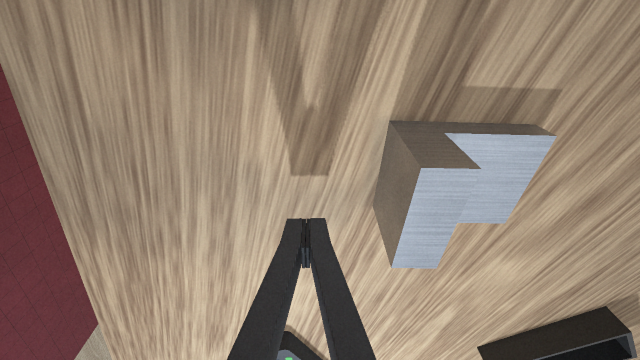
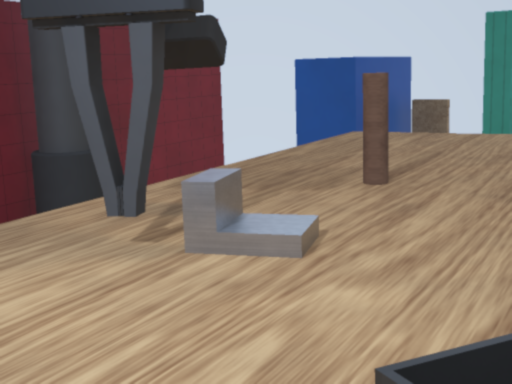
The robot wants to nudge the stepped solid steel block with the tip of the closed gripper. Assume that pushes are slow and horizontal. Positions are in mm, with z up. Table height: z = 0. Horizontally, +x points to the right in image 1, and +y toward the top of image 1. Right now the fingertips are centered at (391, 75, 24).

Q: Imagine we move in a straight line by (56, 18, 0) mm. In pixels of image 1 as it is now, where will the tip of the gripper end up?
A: (413, 202)

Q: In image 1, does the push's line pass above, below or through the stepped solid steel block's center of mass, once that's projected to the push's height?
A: Through it

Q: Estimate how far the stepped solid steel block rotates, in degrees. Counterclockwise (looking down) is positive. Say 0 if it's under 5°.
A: 0

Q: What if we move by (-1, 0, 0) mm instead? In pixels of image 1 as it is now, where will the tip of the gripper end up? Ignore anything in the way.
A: (304, 228)

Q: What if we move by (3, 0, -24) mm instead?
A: (312, 201)
